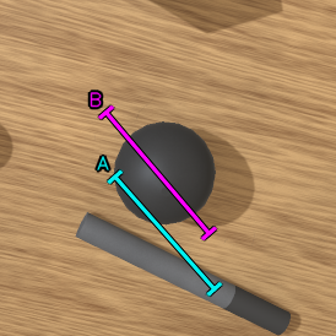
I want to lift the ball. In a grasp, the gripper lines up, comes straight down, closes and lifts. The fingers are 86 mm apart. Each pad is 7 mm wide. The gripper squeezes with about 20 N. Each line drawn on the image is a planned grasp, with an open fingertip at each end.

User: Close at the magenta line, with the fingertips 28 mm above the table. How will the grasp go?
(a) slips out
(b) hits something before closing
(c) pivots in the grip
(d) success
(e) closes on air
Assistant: d
